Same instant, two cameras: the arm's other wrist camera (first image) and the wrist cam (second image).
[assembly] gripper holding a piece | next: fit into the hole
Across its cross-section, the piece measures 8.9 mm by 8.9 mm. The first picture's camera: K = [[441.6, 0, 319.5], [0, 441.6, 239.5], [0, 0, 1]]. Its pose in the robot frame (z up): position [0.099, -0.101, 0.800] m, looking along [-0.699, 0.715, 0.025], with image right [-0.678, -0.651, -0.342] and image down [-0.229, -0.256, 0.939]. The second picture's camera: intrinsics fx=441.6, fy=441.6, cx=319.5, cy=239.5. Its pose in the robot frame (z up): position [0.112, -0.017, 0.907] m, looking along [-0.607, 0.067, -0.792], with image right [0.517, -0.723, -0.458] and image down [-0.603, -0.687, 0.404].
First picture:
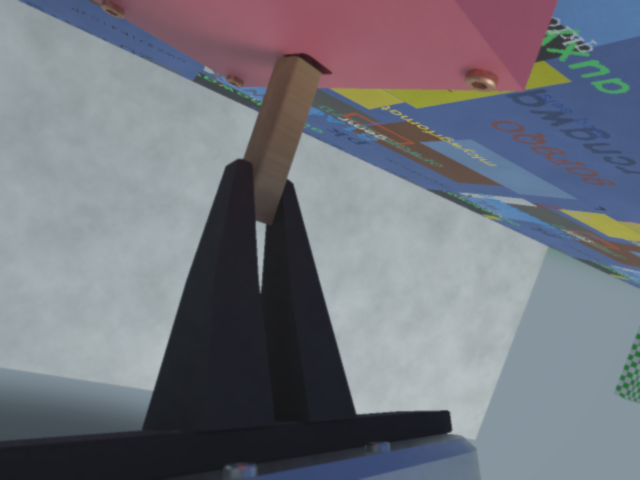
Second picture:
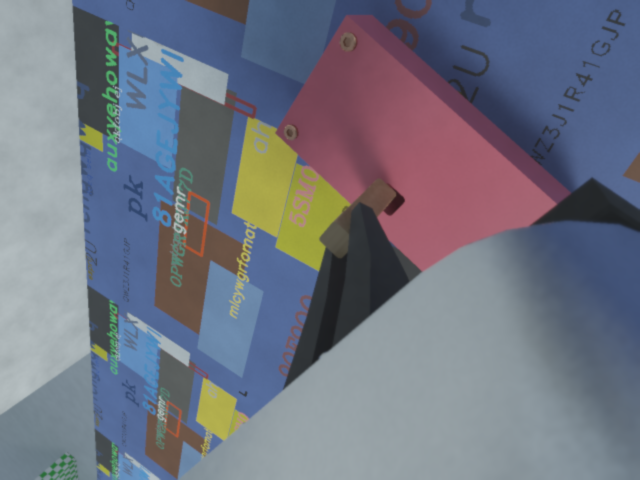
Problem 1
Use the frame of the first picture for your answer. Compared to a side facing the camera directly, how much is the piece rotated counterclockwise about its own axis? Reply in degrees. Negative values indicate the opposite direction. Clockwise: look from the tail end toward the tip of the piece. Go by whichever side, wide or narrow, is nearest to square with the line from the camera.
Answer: -34.7
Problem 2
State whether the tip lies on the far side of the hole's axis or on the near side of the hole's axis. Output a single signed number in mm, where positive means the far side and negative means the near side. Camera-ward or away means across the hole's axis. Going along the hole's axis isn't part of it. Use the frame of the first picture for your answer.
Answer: 3
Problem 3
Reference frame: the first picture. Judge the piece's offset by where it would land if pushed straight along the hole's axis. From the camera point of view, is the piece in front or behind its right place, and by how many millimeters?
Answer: Behind, 3 mm
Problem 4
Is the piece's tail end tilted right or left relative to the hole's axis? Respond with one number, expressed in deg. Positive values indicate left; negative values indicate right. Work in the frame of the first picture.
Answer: -1.3
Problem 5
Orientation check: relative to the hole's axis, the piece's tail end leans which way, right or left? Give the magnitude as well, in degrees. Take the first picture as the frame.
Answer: Right, 1.3°
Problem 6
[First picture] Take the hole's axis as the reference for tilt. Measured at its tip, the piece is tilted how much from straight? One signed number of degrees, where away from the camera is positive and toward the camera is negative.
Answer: +1.6°
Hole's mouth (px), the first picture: [307, 64]
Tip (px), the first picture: [299, 66]
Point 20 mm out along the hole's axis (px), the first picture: [279, 144]
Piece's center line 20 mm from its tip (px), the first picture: [272, 145]
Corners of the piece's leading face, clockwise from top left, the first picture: [274, 58], [297, 55], [323, 74], [300, 76]
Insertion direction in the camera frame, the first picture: [0.34, -0.94, -0.02]
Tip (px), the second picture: [380, 193]
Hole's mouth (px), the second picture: [388, 199]
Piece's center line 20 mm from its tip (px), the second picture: [360, 215]
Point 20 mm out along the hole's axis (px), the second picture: [367, 220]
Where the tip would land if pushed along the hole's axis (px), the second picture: [380, 193]
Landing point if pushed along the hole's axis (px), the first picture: [299, 65]
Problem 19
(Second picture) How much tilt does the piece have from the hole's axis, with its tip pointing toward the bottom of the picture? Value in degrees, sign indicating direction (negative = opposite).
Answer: -1.3
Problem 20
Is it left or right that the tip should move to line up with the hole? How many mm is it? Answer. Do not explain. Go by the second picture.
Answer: Right, 3 mm
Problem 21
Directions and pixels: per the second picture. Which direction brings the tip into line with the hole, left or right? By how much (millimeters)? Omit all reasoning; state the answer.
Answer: Right, 3 mm
